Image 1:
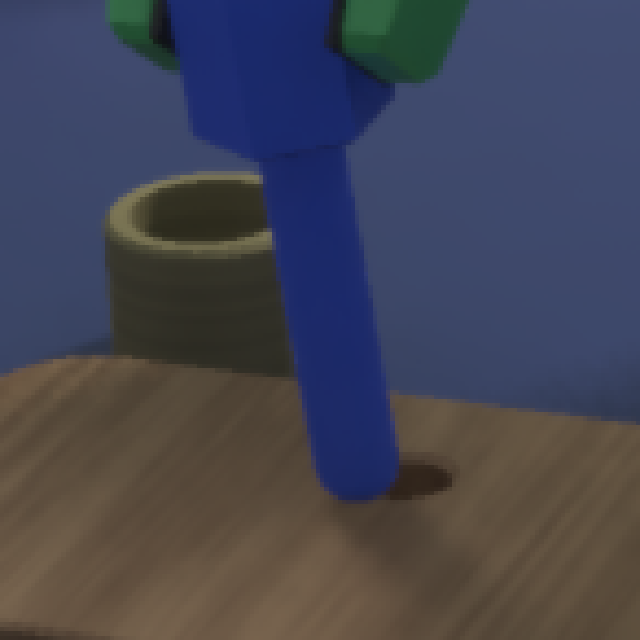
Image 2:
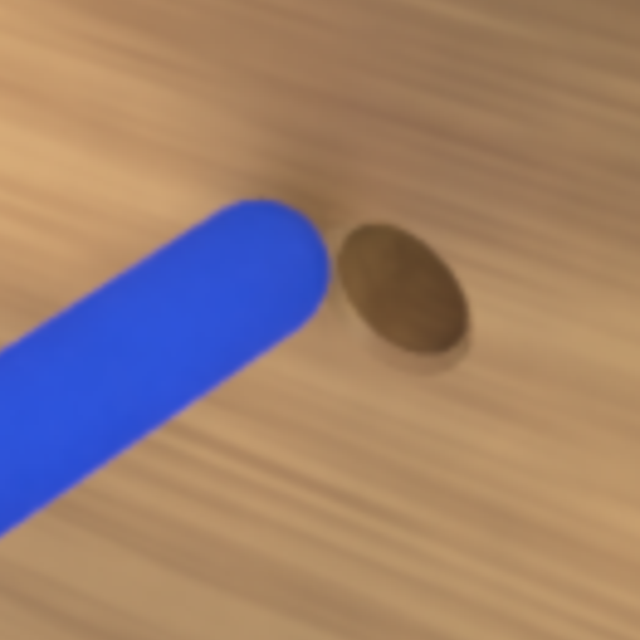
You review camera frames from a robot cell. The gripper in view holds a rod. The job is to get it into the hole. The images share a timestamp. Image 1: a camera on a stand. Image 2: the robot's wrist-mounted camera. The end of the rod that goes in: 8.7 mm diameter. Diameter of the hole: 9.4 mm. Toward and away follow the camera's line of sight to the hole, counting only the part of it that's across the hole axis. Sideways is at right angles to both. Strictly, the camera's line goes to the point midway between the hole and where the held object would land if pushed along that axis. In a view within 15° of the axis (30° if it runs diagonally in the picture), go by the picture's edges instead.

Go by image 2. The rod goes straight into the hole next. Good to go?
No. Tilt the rod's rear end 7 degrees toward the bottom of the picture, pivoting on its tip. Move the rod 6.4 mm toward the bottom of the picture and 2.3 mm nearer to the camera. Then guide it straight in.
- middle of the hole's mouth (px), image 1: (406,474)
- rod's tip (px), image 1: (363,496)
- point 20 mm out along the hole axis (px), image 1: (397,296)
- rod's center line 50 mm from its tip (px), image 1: (282,50)
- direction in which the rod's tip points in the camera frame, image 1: [0.14, 0.91, 0.39]
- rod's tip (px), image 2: (302,240)
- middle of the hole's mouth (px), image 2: (393,297)
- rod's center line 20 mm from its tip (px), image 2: (84,386)
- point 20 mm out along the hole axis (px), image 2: (201,483)
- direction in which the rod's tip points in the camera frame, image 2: [0.67, -0.42, 0.62]
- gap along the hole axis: 0.3 mm
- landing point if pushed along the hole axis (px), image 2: (304,238)
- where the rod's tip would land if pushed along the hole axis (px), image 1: (363,498)
